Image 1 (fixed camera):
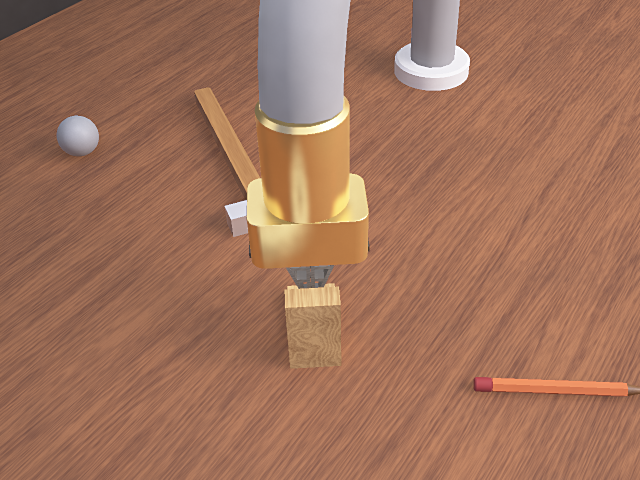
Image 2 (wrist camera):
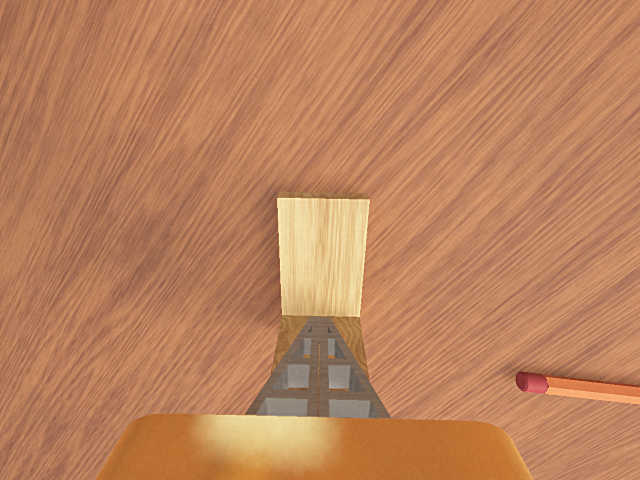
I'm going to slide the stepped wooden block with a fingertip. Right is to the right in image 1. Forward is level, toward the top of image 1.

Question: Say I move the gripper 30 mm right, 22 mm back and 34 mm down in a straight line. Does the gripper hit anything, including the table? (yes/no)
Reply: yes
